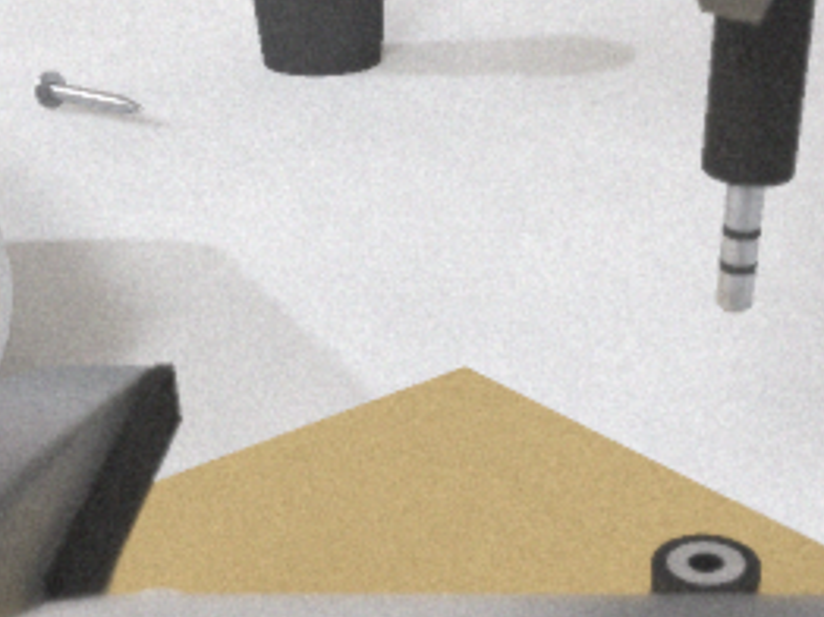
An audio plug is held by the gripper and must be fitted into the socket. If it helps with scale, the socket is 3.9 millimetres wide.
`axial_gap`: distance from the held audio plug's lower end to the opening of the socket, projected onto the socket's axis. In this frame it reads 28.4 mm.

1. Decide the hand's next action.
Swing the audio plug's tail end 3 degrees left and 4 degrees away from the camera, pivoting on its tip. Shift the audio plug 1.5 mm left. Then slide it straight in.
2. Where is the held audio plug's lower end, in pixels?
(733, 307)
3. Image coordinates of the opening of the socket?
(706, 562)
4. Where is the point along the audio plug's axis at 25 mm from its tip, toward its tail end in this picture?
(760, 49)
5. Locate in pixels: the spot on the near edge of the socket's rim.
(705, 573)
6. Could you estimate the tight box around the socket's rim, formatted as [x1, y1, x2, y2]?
[687, 552, 724, 573]
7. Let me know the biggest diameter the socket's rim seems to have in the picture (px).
38 px
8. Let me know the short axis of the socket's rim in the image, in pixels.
20 px
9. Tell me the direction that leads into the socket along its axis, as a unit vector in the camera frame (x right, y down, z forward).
[-0.01, 0.90, 0.43]
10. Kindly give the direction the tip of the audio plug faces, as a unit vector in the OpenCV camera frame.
[-0.05, 0.87, 0.50]
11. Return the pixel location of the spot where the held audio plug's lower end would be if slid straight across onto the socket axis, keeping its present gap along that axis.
(717, 305)
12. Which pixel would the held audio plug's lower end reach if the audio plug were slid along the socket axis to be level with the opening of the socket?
(720, 565)
